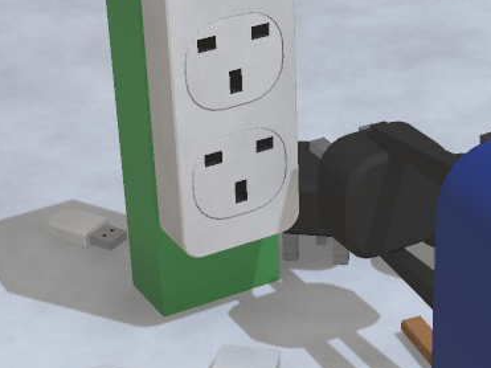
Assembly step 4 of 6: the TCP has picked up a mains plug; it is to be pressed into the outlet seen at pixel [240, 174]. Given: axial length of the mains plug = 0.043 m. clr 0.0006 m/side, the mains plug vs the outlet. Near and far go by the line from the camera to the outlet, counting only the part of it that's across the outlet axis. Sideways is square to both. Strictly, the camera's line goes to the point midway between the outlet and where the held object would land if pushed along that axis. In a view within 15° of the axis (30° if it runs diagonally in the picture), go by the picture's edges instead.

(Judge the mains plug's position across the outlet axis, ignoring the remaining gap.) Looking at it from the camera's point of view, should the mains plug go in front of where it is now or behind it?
front
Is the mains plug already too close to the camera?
No
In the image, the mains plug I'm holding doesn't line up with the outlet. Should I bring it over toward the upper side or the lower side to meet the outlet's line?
lower
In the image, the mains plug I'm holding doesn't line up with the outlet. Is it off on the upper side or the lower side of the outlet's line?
upper
